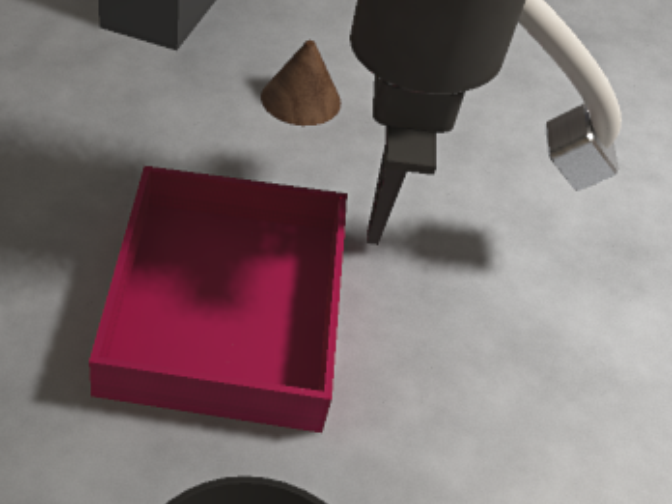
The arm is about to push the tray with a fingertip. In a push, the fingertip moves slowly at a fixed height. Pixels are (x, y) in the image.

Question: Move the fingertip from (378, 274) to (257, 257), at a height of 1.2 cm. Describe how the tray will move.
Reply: It slides, and turns counterclockwise by about 15° (seen from above).
